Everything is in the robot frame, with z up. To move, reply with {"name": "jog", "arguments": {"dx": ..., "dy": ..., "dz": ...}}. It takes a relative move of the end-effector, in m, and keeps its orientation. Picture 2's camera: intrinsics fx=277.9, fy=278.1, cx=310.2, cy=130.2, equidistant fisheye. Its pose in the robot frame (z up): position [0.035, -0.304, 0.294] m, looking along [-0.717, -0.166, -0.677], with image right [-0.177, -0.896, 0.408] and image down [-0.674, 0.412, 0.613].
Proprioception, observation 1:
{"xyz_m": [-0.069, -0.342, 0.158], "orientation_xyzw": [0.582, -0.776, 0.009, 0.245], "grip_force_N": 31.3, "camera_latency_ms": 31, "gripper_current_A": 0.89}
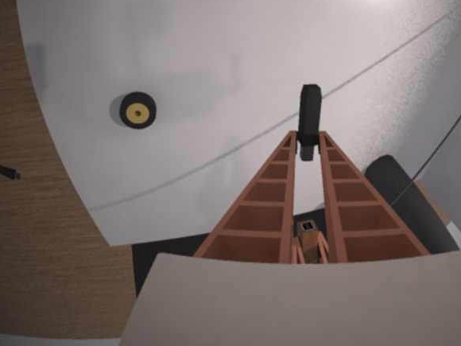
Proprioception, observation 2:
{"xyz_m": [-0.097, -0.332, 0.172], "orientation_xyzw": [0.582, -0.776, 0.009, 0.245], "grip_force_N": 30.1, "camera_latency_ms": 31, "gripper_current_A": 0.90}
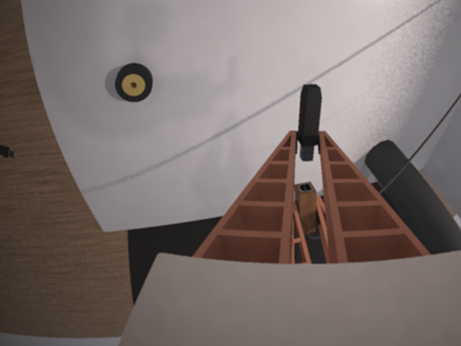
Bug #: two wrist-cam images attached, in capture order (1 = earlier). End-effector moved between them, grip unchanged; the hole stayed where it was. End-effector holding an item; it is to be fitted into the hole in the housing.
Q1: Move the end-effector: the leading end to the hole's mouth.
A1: {"name": "jog", "arguments": {"dx": -0.018, "dy": 0.008, "dz": 0.009}}
